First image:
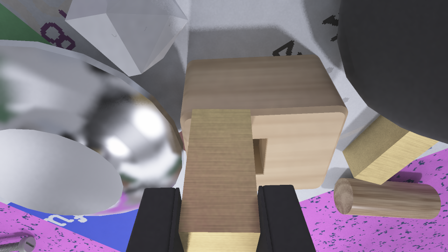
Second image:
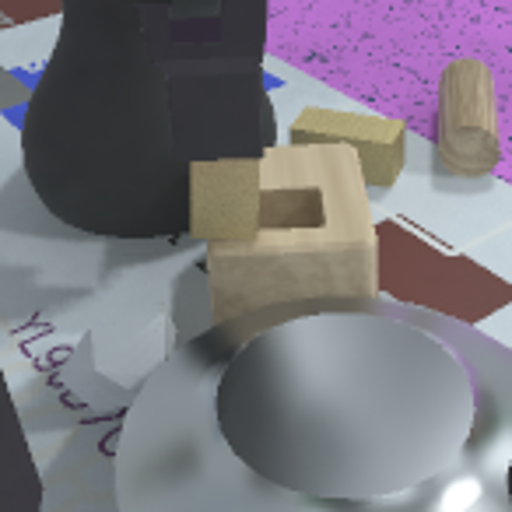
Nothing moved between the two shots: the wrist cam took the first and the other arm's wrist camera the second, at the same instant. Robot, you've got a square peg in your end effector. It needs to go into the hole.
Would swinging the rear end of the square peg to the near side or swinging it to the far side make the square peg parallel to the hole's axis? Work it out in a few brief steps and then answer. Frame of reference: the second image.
Leading end at (225, 219)
10 mm back along its center line: (226, 187)
If it were straight, that would be at (223, 187)
The difference has a component of 0.8 px to the near side
At about 2.07 px/mm, that's 0.8 / 2.07 = 0.4 mm
Its rear end leans asin(0.4 / 10) = 2° that way, so its leading end points to the far side
Answer: Far side

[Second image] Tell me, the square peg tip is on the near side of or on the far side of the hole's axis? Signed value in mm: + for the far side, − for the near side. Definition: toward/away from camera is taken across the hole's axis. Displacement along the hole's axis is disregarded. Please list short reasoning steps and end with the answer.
The second image: leading end at (225, 219), hole at (287, 207)
The first image: leading end at (221, 128), hole at (238, 158)
Let g be the gap along the axis, d the offset away from the second image's camera, and s the offset to the right in the second image
s ≈ -16.4 mm
In the second image it looks -2.4 mm out along the axis: 0.83 g + 0.55 d + 0.02 s = -2.4
In the first image it looks -4.4 mm across the axis (right is positive): 1.0 d - 0.06 s = -4.4
Solving: g = 1.1 mm, d = -5.4 mm
Answer: -5.4
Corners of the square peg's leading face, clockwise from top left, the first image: (192, 108), (250, 109), (246, 145), (196, 144)
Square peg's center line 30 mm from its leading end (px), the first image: (220, 221)
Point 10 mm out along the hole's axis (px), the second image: (285, 176)
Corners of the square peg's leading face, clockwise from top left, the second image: (195, 200), (257, 201), (257, 239), (191, 238)
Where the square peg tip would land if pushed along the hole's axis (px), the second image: (225, 222)
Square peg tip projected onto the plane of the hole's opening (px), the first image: (221, 125)
